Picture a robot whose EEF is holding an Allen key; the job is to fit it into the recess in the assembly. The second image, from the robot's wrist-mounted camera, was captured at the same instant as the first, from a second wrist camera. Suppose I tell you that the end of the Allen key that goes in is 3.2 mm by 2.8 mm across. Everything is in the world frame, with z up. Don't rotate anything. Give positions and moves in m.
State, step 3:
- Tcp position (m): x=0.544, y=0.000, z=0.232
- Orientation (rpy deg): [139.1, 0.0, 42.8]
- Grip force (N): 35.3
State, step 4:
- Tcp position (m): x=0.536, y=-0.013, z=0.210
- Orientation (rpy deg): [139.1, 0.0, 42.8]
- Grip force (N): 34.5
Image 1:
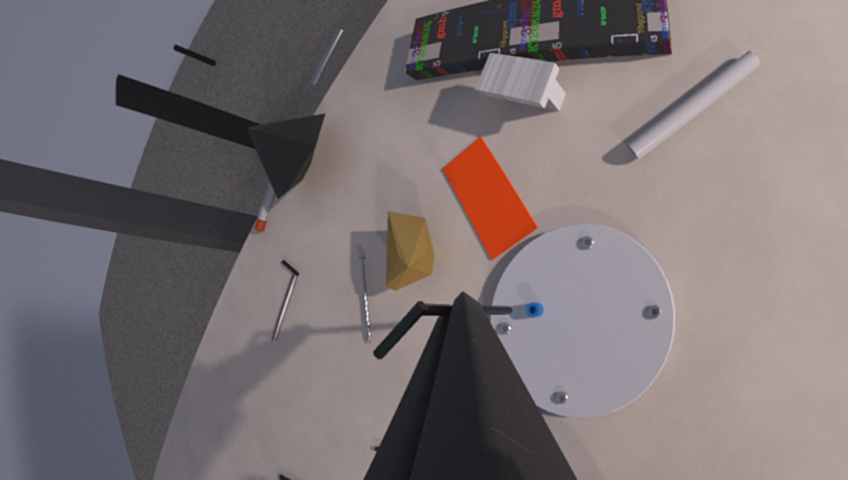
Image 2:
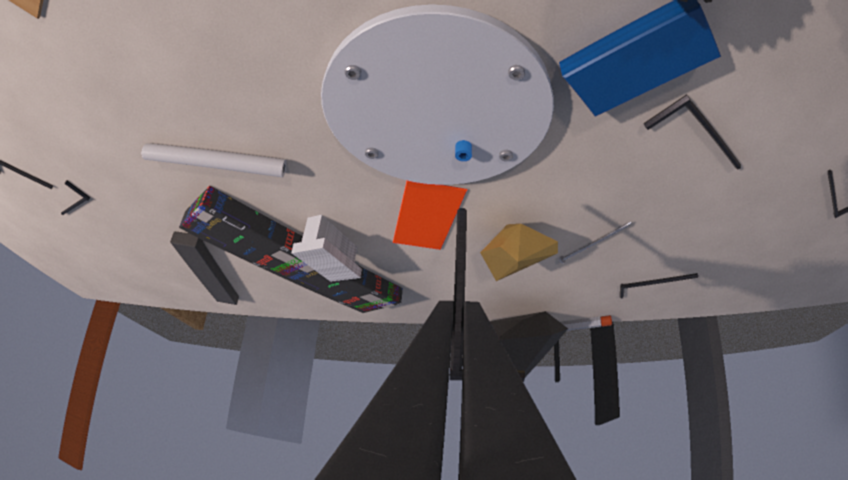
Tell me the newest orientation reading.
[139.1, 0.0, 42.8]
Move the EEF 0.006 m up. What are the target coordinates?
x=0.536, y=-0.013, z=0.216
